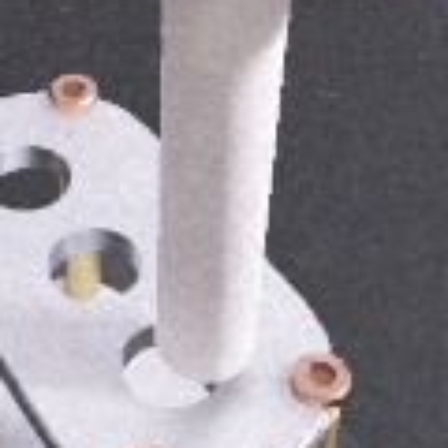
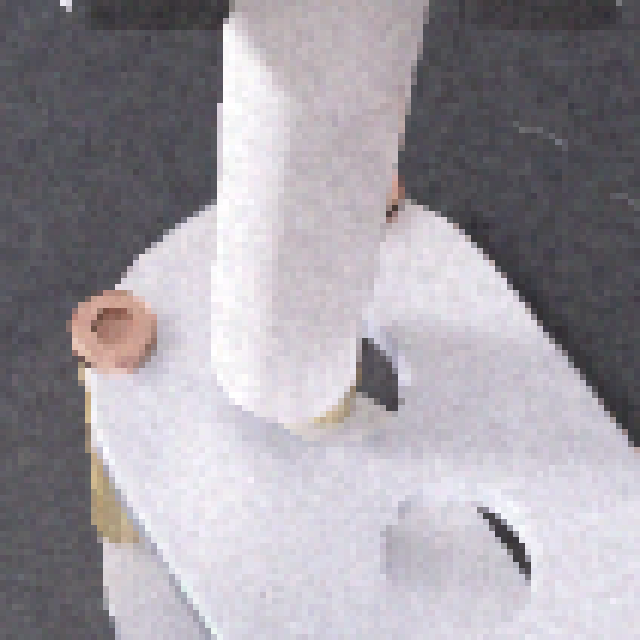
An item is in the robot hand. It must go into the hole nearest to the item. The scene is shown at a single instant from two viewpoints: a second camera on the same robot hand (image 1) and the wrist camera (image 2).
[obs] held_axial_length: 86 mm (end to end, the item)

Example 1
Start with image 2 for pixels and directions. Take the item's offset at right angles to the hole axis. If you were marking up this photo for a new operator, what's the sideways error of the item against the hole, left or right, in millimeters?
Left, 3.3 mm
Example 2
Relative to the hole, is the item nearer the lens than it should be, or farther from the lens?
Nearer
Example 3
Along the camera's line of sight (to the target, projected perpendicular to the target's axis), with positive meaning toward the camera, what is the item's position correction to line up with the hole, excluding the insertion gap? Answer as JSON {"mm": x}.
{"mm": -0.7}
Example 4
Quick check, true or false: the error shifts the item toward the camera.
True
